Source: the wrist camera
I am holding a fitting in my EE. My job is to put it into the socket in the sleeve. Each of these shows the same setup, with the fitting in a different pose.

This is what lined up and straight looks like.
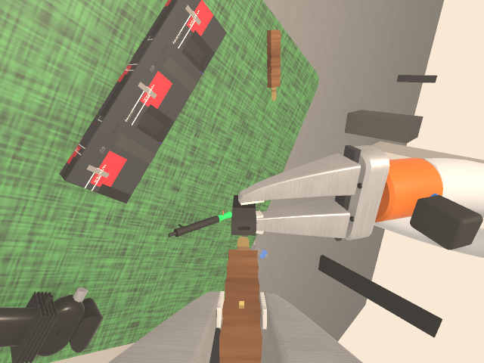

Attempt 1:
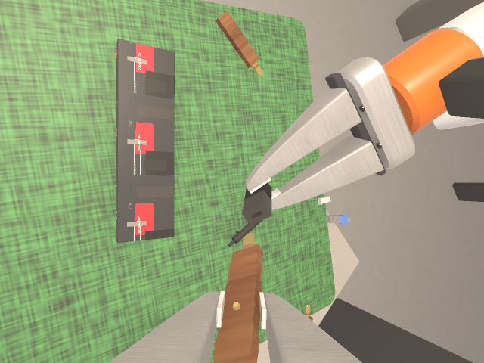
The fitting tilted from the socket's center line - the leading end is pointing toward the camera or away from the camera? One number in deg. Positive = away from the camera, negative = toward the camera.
0.0

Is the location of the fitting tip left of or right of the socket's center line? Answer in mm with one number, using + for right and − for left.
-3.6

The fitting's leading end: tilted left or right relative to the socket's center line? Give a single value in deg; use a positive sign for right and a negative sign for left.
0.0

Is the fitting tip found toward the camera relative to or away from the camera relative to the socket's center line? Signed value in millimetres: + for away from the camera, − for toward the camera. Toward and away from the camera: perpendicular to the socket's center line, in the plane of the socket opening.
6.6
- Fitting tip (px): [249, 234]
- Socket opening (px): [256, 214]
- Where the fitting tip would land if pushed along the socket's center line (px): [251, 221]
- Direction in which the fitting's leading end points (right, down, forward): [0.10, -0.47, 0.88]
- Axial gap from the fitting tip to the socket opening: 15.2 mm

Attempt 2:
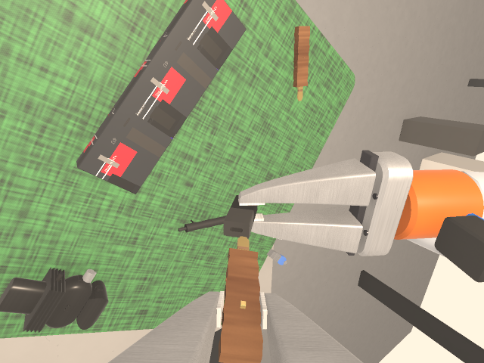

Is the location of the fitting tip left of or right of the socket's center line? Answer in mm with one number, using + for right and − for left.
6.6

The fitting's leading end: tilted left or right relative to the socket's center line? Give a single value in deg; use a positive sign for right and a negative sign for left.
-10.2

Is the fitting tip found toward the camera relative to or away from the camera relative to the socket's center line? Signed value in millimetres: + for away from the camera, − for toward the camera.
2.0
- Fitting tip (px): [243, 237]
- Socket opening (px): [236, 229]
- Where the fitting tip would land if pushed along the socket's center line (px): [244, 235]
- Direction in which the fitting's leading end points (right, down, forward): [0.02, -0.42, 0.91]
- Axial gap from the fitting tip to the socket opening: 2.6 mm

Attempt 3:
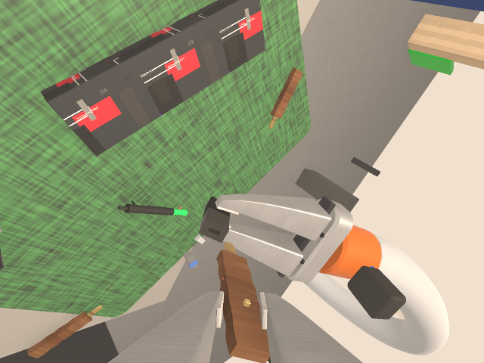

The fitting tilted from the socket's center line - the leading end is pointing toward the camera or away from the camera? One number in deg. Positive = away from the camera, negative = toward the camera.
2.3

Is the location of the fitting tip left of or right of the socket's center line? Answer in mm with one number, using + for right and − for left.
11.4

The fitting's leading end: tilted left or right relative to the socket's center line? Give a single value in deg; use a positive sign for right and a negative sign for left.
-8.2

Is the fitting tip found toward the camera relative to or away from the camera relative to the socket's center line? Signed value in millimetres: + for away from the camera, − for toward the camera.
4.4
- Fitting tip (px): [228, 243]
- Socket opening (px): [214, 231]
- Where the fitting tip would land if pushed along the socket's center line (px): [228, 237]
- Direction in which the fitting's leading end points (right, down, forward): [-0.16, -0.33, 0.93]
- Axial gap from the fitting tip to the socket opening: 6.7 mm
